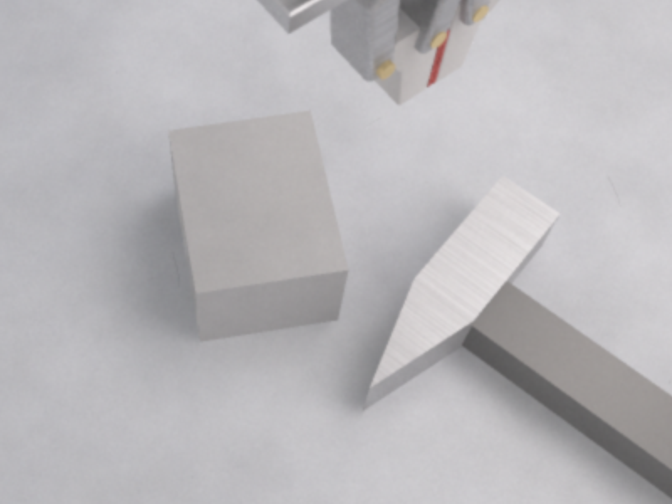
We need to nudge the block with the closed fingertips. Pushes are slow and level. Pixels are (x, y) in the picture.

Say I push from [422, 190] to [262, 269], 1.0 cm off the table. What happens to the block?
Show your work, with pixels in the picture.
In the picture, it goes mostly left.
The center of mass is at [254, 227]. Projected to the push's height, it's at [254, 240].
The push's line passes below the center of mass.
Pushing left, below the center of mass, turns it clockwise.
Answer: It slides, and turns clockwise by about 50° (seen from above).
